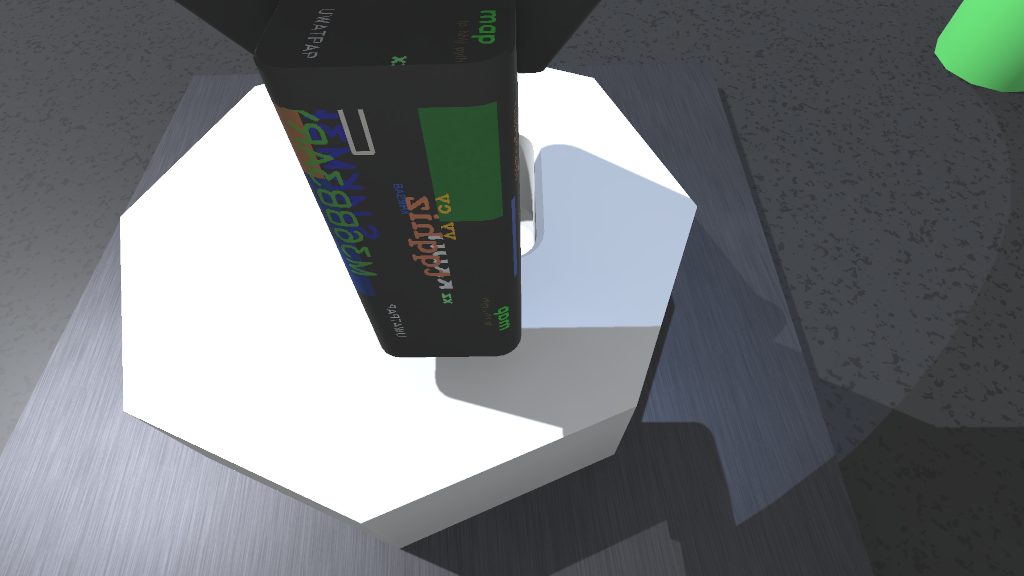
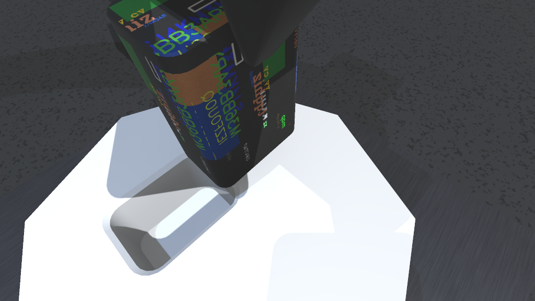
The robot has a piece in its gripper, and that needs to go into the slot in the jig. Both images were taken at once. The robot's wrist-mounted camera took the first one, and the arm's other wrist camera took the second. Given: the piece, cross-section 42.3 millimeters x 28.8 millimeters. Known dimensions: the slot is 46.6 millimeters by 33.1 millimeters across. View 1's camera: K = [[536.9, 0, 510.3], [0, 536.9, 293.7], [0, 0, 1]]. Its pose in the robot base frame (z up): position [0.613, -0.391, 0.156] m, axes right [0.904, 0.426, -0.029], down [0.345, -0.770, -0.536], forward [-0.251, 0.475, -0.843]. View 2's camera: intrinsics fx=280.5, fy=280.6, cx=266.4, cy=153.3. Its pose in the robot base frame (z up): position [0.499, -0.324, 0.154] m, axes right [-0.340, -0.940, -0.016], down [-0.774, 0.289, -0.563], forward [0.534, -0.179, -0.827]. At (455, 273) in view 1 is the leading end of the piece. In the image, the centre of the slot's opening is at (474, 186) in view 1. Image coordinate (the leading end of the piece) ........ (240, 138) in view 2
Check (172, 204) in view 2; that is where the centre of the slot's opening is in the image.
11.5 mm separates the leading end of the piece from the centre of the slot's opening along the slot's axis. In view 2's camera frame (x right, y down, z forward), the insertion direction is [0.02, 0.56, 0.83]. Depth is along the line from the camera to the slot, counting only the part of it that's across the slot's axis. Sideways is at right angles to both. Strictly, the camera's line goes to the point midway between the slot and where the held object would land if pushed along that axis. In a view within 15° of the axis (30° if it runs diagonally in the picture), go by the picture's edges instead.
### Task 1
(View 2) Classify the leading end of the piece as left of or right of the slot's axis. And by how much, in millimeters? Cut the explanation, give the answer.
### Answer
Right, 35.3 mm
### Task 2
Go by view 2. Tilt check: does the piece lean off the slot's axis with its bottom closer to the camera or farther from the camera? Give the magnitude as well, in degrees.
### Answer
Farther, 1°
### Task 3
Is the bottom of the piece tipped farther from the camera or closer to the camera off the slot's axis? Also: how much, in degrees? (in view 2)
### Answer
Farther, 1°
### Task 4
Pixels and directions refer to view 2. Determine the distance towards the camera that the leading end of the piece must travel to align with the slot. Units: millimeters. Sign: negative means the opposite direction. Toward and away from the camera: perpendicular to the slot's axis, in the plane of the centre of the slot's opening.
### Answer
11.7
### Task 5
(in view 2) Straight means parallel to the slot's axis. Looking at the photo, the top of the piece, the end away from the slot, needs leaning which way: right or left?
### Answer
right
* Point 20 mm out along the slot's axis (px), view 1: (467, 128)
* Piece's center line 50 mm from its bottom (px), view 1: (416, 61)
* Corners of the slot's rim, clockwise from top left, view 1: (422, 129), (533, 127), (537, 252), (406, 255)
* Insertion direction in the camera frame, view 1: [0.03, 0.54, 0.84]
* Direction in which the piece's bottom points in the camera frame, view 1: [0.03, 0.58, 0.81]
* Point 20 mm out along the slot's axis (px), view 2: (156, 181)
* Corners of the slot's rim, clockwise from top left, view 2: (100, 216), (194, 148), (242, 193), (144, 278)
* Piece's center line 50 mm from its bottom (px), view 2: (216, 34)
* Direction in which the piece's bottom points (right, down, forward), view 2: [0.06, 0.53, 0.85]
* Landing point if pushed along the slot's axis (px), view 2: (242, 153)
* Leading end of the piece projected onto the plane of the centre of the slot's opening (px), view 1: (461, 300)
